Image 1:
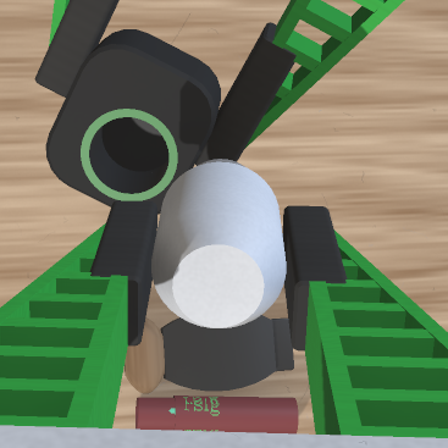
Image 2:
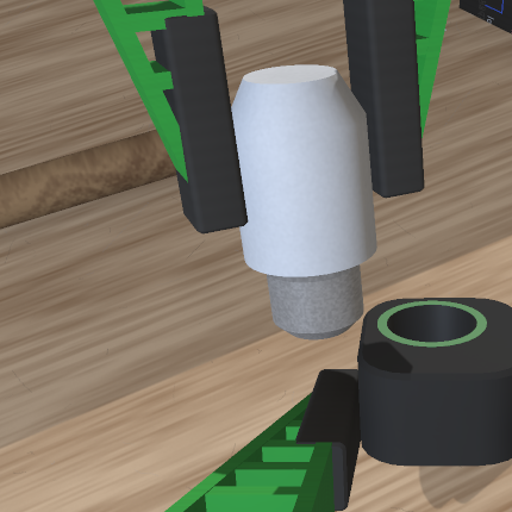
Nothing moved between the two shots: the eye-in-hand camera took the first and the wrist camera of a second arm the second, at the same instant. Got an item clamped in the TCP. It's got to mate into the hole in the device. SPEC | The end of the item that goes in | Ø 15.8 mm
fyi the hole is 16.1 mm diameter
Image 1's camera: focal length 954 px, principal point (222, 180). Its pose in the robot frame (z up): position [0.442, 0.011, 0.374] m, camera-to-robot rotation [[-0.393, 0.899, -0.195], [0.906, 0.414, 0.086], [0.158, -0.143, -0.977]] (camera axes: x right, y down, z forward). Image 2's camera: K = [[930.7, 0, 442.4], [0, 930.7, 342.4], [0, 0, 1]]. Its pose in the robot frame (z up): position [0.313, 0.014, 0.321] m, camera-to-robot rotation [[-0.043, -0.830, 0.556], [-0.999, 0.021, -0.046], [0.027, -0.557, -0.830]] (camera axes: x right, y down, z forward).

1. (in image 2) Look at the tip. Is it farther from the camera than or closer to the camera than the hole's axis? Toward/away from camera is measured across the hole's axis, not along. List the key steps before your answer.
Image 2: tip at (320, 325), hole at (432, 322)
Image 1: tip at (220, 192), hole at (129, 156)
Let g be the gap along the axis, d the offset away from image 2's camera, and s the offset to the right in image 2
s ≈ -19.7 mm
In image 2 it looks -0.4 mm out along the axis: 0.91 g + 0.42 d + 0.03 s = -0.4
In image 1 it looks -1.6 mm out along the axis: 0.34 g + 0.94 d + 0.06 s = -1.6
Solving: g = 0.5 mm, d = -0.6 mm
Final answer: closer
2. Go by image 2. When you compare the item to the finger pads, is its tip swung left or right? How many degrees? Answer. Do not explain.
0°
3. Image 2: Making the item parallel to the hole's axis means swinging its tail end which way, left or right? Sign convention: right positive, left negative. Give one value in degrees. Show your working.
Tip at (320, 325)
30 mm back along its center line: (300, 157)
If it were straight, that would be at (309, 156)
The difference has a component of 9.1 px left
At about 6.27 px/mm, that's 9.1 / 6.27 = 1.5 mm
Its tail end leans asin(1.5 / 30) = 3° that way, so its tip points right
Final answer: 3
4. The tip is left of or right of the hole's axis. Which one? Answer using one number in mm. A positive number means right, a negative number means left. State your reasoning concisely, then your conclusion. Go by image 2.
Tip at (320, 325), hole at (432, 322)
Gap along the axis ≈ 0.4 mm
Pushed straight in, it lands at (320, 327)
Its miss has a component of 112.0 px left
Scale that way ≈ 5.68 px/mm
Offset = 112.0 / 5.68 = 19.7 mm
Final answer: -19.7
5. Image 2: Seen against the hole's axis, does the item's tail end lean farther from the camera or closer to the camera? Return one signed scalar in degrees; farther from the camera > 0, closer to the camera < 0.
-1
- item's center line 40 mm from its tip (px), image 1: (218, 278)
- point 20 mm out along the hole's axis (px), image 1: (112, 190)
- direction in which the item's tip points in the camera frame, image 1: [0.01, -0.33, 0.94]
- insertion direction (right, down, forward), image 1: [0.06, -0.33, 0.94]
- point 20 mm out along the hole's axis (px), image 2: (431, 214)
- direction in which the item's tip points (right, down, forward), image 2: [0.05, 0.89, 0.46]
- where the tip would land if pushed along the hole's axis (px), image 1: (221, 192)
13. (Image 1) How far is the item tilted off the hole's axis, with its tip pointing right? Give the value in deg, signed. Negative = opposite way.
-3
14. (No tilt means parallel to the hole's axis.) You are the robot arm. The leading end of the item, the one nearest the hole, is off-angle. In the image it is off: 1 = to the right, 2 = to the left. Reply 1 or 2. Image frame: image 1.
2
